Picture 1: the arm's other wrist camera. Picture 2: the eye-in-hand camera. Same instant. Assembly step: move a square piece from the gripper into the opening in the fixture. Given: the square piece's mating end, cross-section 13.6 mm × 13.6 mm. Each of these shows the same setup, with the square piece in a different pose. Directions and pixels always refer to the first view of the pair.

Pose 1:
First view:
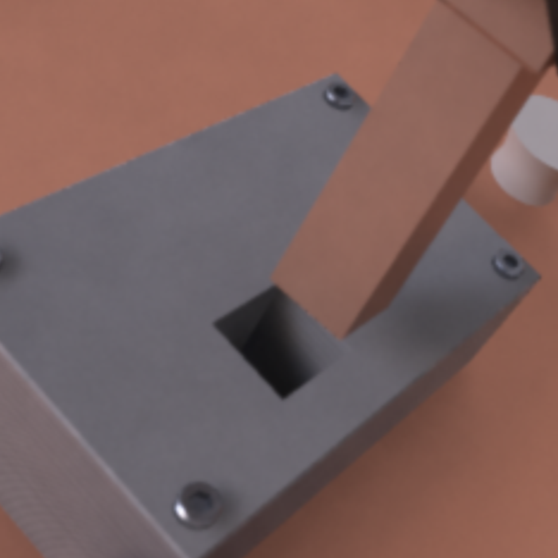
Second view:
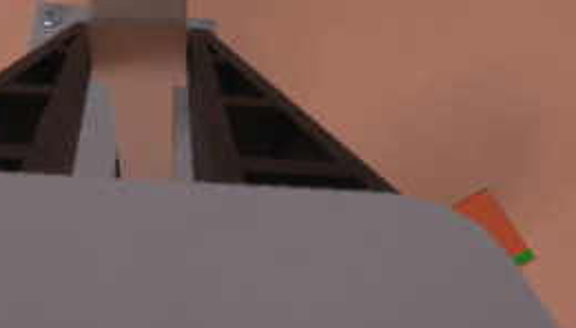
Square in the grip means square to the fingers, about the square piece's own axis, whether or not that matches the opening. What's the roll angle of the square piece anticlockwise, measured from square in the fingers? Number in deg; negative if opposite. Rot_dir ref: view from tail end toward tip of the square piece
0
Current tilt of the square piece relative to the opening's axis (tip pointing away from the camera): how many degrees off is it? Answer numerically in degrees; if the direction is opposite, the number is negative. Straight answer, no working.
-13

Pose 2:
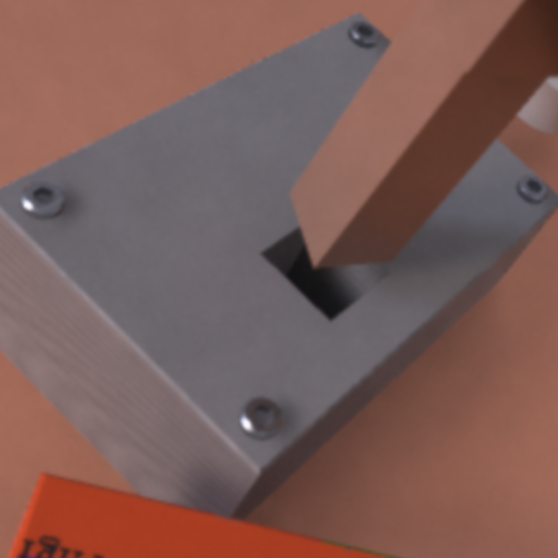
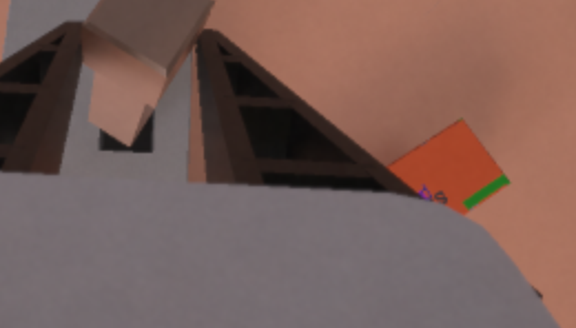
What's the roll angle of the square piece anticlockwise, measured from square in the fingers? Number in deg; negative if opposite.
-29
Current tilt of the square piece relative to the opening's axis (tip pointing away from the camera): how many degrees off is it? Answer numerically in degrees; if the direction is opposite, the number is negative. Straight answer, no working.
1
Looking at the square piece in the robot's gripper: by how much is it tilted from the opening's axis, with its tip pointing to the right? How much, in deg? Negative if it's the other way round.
-4
